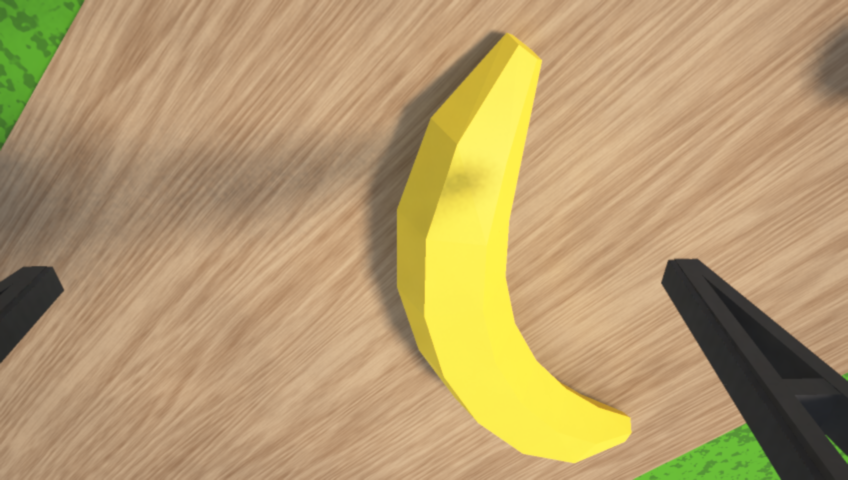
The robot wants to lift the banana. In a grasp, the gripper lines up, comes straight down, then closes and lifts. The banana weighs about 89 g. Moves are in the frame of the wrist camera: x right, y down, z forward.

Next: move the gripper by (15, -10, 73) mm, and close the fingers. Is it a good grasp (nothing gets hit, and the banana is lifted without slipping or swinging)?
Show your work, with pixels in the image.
Open fingertips: (272, 229) and (602, 225)
Their height above the table: 3 mm
Way in: clear.
The fingers overlap it by 25 mm from their tips.
Width at the pads: 31 mm
Once gripped, the pads press on it head-on.
Weight: about 89 g
Center of mass: (495, 326), 35 mm horizontally from the middle of where it's gripped
The pads can hold that.
Answer: Yes.

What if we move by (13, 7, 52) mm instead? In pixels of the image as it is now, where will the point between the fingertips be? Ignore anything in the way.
(433, 288)
